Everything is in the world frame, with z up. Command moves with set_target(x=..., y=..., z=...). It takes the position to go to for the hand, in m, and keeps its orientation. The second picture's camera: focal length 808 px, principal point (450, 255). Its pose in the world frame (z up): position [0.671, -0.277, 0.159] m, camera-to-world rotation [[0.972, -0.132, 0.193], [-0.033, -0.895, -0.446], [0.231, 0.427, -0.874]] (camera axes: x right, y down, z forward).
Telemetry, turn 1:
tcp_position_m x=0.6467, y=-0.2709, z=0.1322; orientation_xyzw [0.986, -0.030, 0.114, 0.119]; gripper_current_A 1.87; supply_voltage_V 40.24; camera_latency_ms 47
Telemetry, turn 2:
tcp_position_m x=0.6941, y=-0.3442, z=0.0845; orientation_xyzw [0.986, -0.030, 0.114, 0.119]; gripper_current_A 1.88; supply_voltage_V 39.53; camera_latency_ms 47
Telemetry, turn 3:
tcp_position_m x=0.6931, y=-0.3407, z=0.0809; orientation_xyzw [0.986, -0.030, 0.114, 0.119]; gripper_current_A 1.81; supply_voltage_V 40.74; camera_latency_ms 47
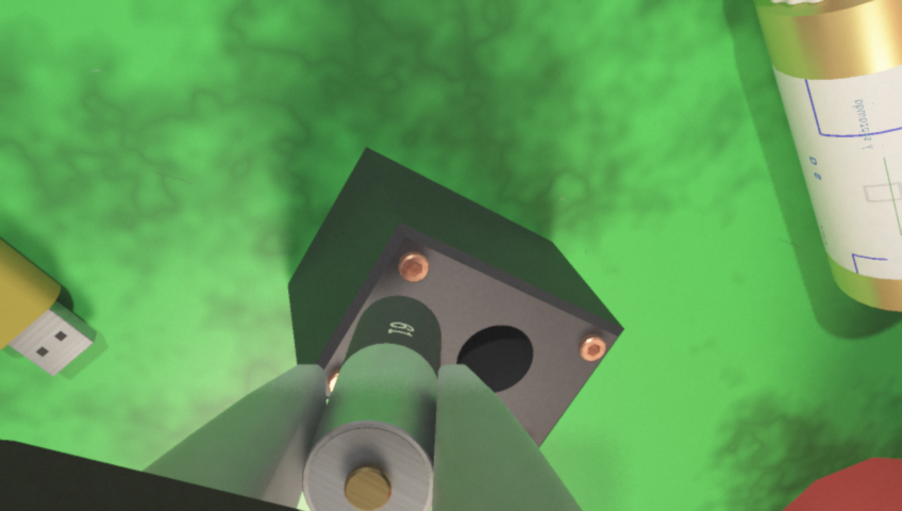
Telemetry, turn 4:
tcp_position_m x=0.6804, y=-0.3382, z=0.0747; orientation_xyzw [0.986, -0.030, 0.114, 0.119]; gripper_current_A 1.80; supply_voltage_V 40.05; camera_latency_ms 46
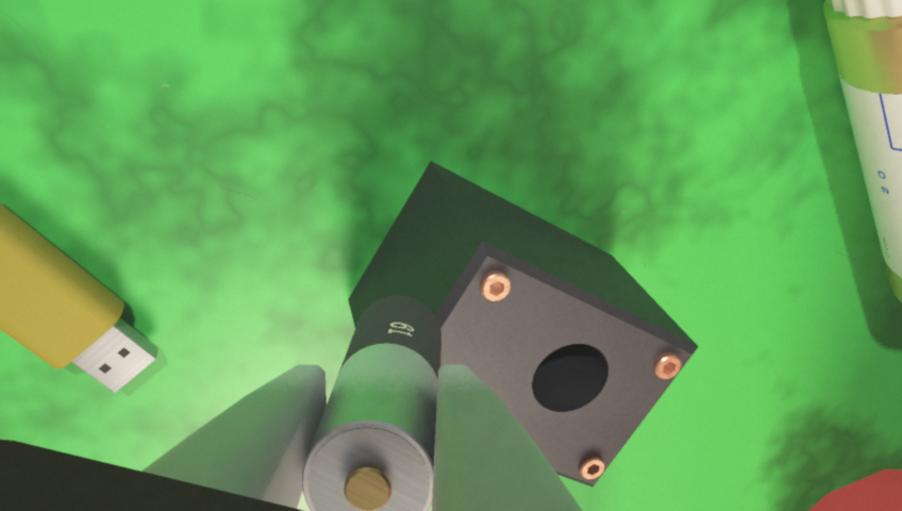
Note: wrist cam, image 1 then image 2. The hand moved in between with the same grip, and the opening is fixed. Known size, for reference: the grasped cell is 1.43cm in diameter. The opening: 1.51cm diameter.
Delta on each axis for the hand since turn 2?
x=-0.0137, y=0.0060, z=-0.0098
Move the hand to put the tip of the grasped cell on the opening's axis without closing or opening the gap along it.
set_target(x=0.7121, y=-0.3544, z=0.0747)
